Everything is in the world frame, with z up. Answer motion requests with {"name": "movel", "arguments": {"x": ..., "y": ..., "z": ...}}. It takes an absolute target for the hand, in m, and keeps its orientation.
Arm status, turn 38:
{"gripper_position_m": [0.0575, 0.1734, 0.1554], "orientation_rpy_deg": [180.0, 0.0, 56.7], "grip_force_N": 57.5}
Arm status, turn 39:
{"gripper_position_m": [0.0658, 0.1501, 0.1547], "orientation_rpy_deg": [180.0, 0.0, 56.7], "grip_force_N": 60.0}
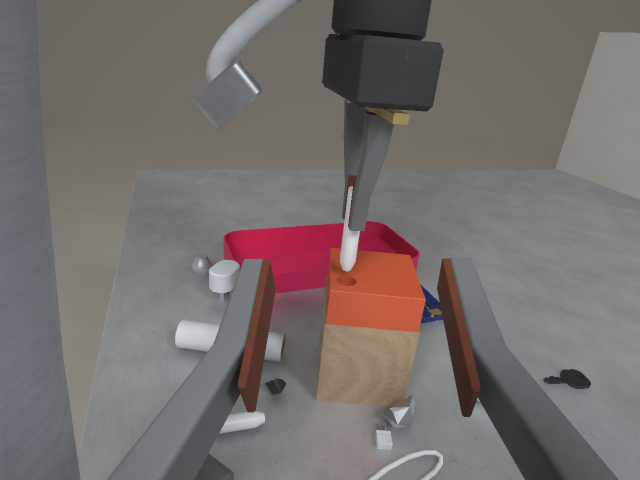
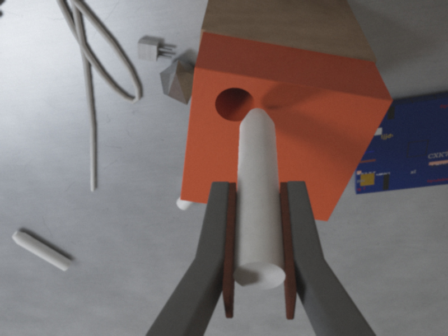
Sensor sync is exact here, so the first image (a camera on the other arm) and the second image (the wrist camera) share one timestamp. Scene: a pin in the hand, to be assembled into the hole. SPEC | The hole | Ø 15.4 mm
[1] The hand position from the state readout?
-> [0.0658, 0.1501, 0.1547]
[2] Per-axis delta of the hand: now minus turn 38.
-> [0.0083, -0.0233, -0.0007]
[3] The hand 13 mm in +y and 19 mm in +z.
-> {"name": "movel", "arguments": {"x": 0.0658, "y": 0.1631, "z": 0.1737}}
